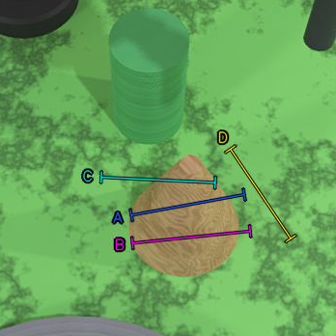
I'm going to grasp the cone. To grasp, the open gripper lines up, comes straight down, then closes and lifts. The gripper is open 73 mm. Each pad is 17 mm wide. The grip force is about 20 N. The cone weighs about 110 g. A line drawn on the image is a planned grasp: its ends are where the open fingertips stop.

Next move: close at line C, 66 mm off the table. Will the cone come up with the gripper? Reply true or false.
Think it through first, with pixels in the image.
Open fingertips: [101, 177] and [215, 182]
Way in: clear.
The fingers overlap it by 22 mm from their tips.
Width at the pads: 29 mm
Once gripped, the pads press on it about 20° from head-on.
Weight: about 110 g
Center of mass: [185, 209], 0 mm horizontally from the middle of where it's gripped
The pads can hold that.
Answer: true
